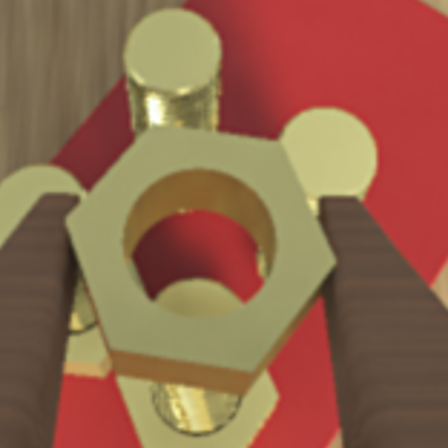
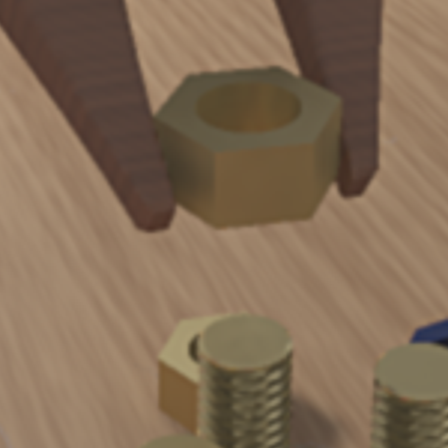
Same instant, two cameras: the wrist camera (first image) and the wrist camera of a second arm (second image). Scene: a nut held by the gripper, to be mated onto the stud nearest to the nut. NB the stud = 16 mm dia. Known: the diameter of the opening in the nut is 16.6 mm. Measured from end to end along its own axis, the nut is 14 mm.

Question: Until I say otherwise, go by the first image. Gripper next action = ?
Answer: It's lined up and straight, so guide it straight on.
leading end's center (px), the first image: (197, 276)
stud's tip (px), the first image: (197, 331)
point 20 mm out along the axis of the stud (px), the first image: (197, 297)
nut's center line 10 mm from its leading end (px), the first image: (199, 250)
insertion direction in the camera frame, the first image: [0.00, 0.45, 0.89]
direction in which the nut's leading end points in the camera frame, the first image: [-0.02, 0.48, 0.88]
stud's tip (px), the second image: (245, 339)
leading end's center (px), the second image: (248, 182)
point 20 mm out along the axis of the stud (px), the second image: (246, 232)
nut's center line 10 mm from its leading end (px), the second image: (248, 127)
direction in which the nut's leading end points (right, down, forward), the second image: [-0.03, 0.91, 0.40]
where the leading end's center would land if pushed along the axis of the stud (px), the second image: (246, 339)
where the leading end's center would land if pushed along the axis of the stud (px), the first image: (197, 329)
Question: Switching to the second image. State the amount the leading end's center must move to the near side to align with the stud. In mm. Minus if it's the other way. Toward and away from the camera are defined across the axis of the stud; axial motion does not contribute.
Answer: -0.2
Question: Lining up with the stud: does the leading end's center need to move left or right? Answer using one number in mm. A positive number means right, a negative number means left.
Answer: -0.1
